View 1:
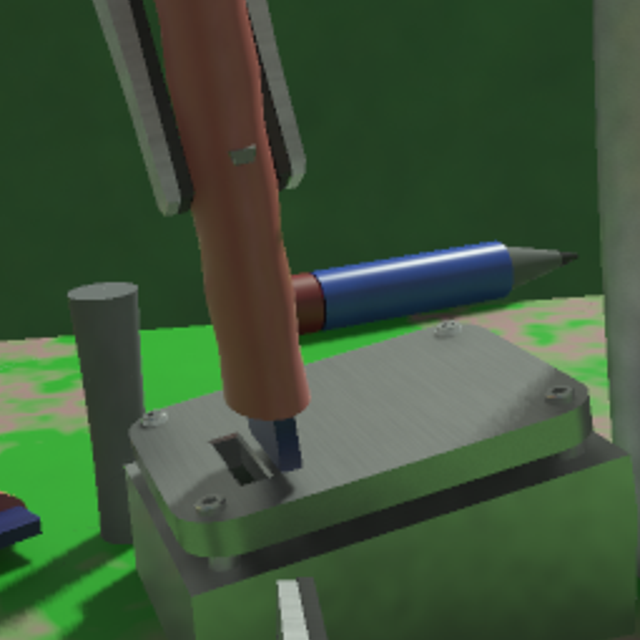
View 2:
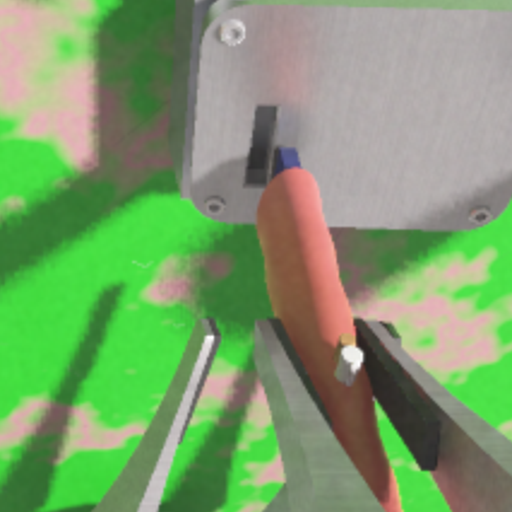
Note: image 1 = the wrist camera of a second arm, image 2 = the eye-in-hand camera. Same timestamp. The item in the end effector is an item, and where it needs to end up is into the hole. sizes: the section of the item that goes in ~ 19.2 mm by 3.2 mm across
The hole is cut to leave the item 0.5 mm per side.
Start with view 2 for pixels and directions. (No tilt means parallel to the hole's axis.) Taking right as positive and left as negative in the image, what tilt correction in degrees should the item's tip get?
3°
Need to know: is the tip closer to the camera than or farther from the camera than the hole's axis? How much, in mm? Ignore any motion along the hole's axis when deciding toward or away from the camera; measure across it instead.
Farther, 7.8 mm
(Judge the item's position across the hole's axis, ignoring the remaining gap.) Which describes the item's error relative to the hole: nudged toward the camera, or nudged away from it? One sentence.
It's nudged away from the camera.
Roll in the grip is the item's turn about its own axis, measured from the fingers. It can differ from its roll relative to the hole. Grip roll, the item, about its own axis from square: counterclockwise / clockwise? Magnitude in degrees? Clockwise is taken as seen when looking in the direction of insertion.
Clockwise, 1 degree
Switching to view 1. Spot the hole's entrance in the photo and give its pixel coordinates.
(238, 457)
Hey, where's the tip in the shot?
(275, 450)
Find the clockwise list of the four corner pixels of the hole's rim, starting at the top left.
(211, 441), (235, 433), (269, 475), (242, 484)
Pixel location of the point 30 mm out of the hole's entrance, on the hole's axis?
(195, 277)
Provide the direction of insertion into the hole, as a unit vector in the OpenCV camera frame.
[0.23, 0.91, 0.35]
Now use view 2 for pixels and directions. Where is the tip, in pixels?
(280, 182)
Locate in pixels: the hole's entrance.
(261, 148)
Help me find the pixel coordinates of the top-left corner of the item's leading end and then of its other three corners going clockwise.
(279, 147), (295, 147), (282, 215), (267, 215)
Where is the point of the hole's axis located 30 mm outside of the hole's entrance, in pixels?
(273, 252)
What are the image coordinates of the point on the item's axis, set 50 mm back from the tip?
(324, 378)
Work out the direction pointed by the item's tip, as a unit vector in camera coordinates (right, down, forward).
[0.00, -0.67, 0.75]
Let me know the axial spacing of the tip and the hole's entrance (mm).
2.3 mm
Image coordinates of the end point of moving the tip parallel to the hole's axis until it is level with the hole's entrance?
(280, 175)
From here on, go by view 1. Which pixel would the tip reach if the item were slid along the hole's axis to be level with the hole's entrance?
(278, 464)
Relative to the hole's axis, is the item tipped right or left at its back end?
Right
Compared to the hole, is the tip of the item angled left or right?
Left.
